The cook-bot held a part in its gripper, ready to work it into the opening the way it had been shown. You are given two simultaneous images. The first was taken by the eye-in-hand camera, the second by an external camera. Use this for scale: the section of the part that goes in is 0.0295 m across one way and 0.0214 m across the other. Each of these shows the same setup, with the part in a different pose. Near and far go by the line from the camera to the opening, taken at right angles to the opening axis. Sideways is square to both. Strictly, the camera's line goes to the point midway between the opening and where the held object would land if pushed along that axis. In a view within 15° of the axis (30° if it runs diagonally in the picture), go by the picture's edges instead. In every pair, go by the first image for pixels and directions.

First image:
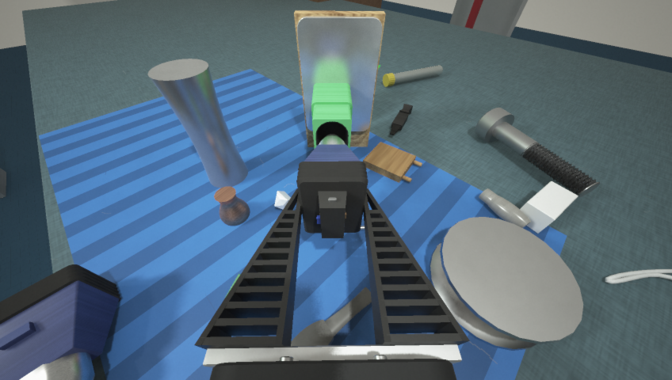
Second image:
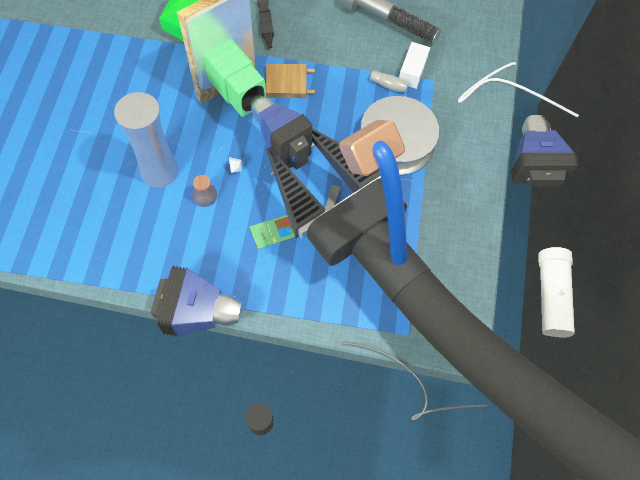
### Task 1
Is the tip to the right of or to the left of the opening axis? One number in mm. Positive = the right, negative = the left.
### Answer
0.0
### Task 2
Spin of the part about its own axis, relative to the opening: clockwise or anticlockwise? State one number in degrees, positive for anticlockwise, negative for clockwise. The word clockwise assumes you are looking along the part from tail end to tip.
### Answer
0
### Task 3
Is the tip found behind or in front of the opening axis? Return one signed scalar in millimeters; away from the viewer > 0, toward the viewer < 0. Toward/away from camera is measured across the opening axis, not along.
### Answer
0.0
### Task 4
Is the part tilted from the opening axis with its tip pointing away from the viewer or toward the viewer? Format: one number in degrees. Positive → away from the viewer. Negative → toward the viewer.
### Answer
0
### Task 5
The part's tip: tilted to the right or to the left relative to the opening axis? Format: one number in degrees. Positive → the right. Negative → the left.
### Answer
0
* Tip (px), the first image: (332, 143)
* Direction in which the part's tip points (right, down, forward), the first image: [-0.01, -0.75, 0.67]

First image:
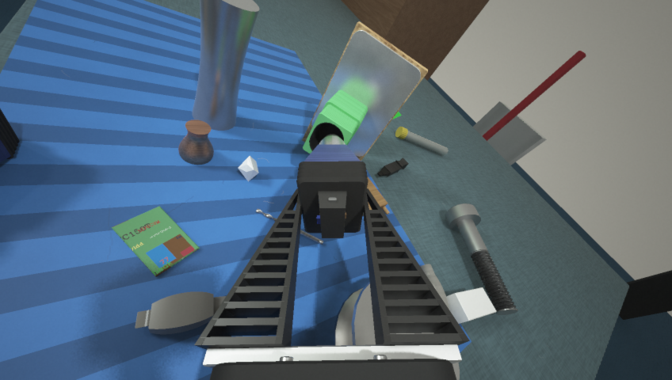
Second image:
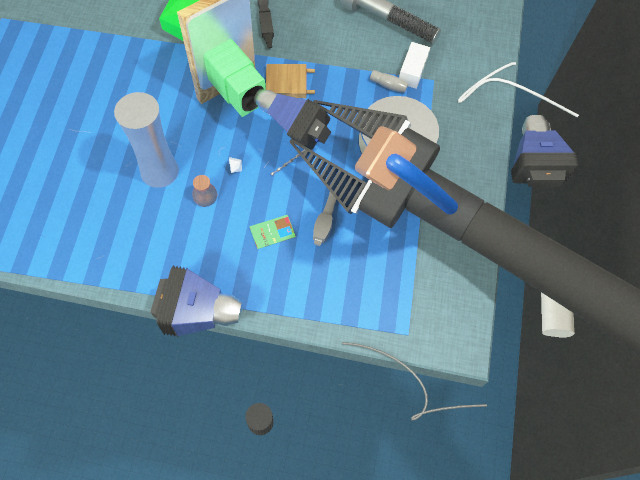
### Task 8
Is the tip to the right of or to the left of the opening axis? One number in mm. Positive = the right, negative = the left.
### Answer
5.1
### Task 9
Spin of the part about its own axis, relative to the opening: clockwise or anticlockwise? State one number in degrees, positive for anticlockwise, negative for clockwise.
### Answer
26
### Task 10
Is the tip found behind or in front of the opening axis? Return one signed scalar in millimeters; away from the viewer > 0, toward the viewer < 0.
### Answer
-3.7
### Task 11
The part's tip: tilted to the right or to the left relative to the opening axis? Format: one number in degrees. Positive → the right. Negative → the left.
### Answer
-20
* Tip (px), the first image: (332, 143)
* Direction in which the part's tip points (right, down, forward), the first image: [-0.01, -0.75, 0.67]

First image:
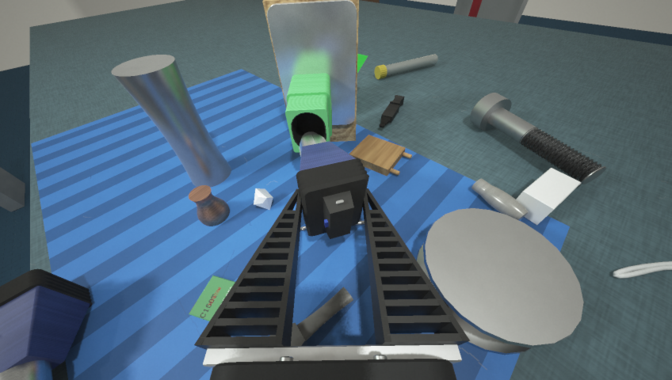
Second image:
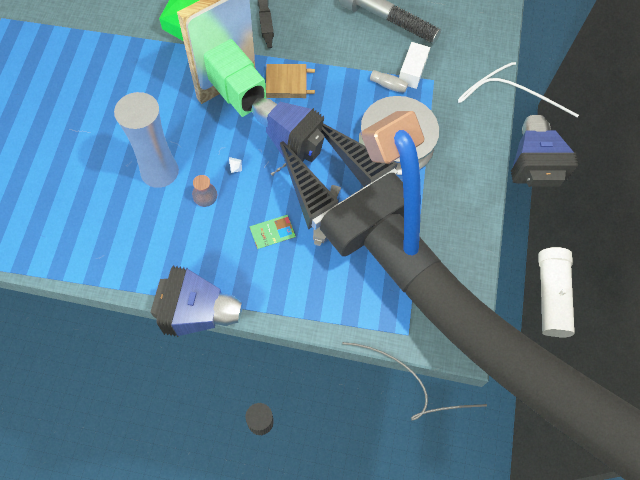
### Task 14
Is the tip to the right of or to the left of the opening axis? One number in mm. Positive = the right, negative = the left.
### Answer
1.4
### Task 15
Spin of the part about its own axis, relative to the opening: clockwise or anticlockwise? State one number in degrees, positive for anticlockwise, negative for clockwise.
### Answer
-3
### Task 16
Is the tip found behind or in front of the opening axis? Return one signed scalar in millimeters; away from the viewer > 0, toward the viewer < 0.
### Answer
5.2
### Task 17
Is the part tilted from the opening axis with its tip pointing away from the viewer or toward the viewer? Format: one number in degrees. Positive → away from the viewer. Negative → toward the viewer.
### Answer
-2
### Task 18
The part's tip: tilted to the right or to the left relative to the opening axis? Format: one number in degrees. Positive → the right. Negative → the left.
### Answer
-17
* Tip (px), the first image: (310, 141)
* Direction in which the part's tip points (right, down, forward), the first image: [-0.30, -0.77, 0.57]
